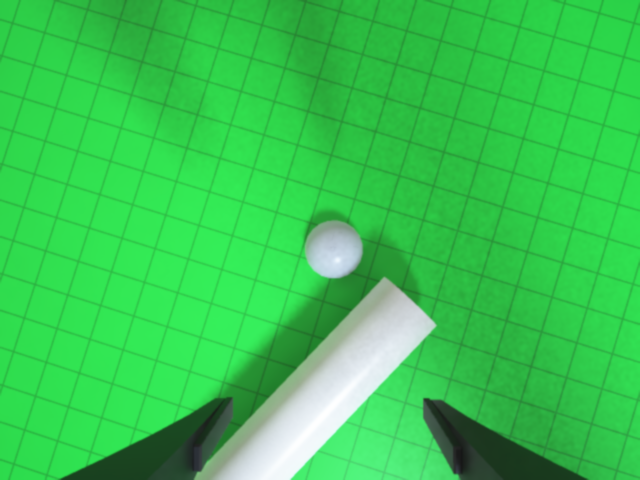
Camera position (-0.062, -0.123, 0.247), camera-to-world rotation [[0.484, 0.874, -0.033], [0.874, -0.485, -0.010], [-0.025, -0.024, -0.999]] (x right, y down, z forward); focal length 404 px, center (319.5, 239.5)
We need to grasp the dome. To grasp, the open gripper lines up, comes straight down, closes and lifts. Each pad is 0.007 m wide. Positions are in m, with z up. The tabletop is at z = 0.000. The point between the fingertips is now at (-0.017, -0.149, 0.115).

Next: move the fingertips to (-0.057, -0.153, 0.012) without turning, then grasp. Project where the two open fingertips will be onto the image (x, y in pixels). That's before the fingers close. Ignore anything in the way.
(237, 280) and (341, 280)

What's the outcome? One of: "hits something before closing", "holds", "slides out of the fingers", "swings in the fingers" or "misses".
misses
